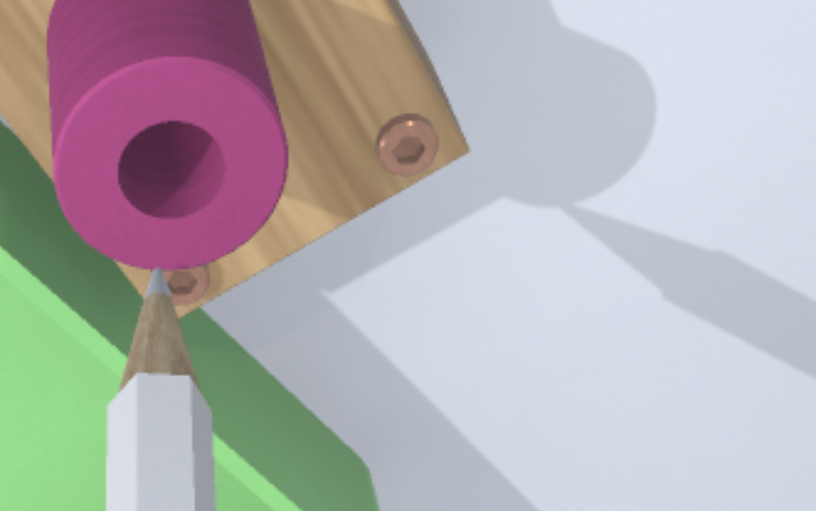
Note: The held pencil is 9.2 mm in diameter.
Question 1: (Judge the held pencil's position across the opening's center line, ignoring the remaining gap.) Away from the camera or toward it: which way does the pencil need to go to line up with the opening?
toward
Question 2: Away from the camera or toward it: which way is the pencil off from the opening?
away
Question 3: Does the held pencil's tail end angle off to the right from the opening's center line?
No
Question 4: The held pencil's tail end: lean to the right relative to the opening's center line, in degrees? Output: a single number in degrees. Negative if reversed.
-4
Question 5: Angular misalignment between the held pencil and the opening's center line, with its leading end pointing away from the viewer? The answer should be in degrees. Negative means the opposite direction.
-5
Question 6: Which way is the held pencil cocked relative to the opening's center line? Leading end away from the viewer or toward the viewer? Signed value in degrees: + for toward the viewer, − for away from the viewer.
5
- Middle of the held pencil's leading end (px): x=157, y=271
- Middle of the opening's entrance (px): x=171, y=171
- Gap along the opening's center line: 2.1 mm
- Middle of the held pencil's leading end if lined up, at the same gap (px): x=173, y=182
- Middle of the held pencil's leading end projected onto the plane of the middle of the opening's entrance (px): x=155, y=259
